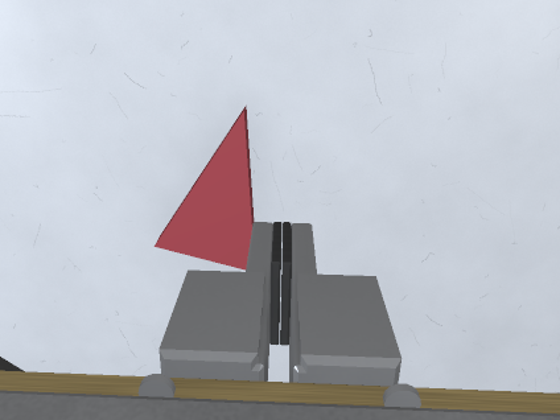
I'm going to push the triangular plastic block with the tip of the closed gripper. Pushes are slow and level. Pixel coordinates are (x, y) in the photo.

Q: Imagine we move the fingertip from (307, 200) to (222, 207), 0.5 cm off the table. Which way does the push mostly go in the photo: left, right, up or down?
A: left

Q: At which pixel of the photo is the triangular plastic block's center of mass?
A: (218, 208)

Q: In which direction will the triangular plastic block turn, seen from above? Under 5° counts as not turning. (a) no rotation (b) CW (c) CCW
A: a
